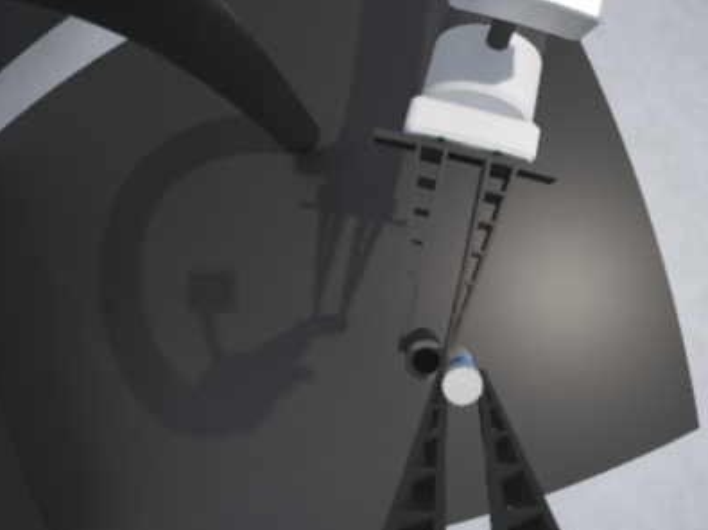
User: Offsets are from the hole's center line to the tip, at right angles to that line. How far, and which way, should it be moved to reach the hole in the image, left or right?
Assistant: 17.0 mm left
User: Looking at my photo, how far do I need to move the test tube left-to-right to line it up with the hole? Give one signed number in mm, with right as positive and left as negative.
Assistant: -17.0 mm
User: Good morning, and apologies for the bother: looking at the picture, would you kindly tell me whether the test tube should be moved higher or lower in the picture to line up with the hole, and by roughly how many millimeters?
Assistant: Lower, by 2.1 mm
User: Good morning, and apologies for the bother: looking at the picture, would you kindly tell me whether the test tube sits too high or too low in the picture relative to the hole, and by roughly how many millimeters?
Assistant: Too high, by 2.1 mm
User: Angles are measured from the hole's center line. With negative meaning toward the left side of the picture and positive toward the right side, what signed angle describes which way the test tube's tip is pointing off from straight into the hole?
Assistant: +6°
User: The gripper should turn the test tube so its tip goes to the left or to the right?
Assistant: So the tip goes to the left.
